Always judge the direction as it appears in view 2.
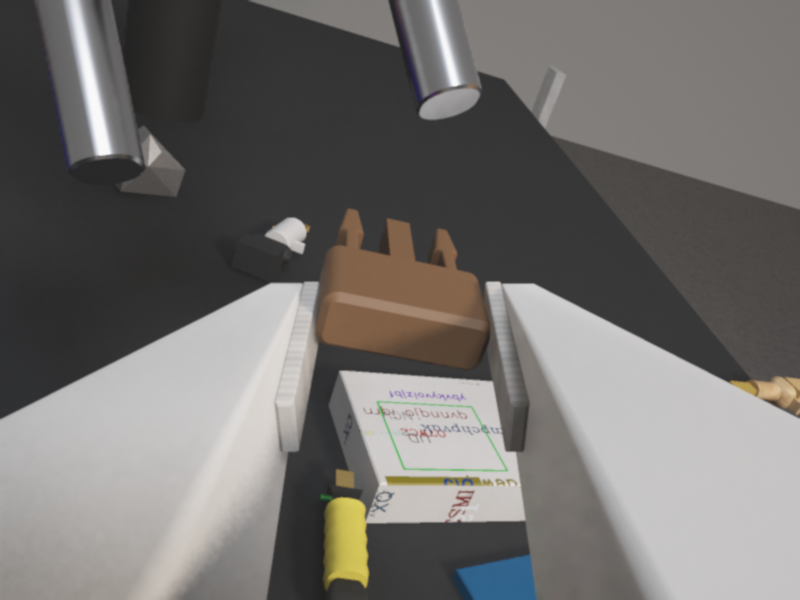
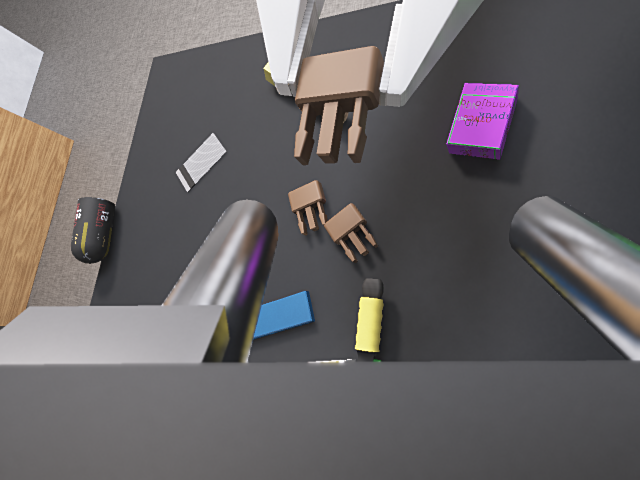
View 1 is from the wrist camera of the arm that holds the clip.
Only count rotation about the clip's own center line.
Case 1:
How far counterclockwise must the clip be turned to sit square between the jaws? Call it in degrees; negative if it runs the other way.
-15
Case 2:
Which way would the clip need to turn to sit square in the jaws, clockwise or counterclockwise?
Clockwise
